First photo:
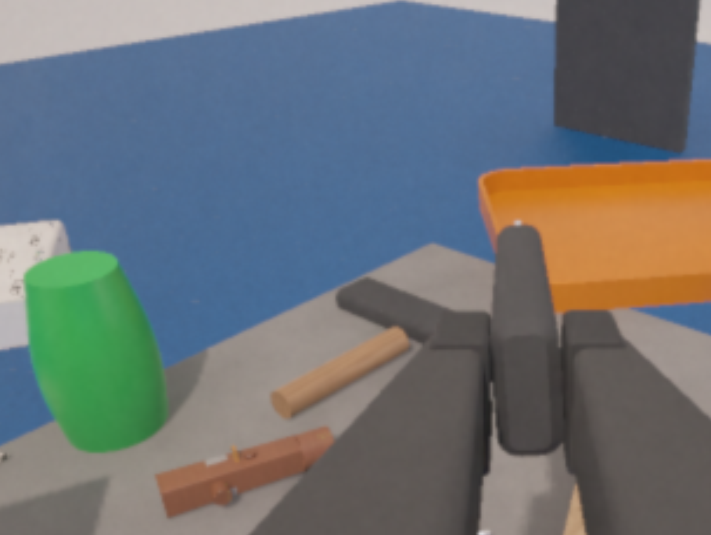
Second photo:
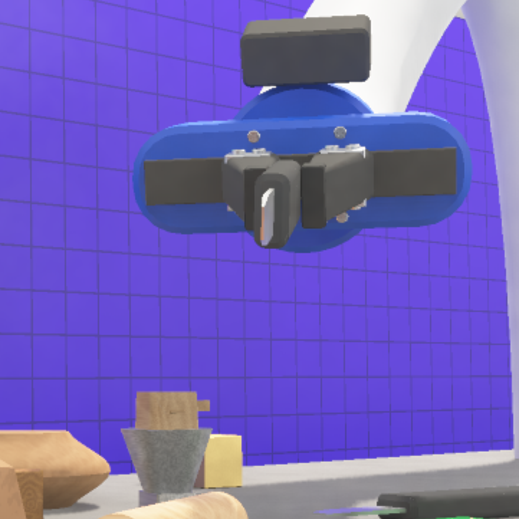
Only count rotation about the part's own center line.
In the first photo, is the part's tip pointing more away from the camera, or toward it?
away
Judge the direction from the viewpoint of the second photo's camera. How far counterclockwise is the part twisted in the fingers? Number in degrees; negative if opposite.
-3
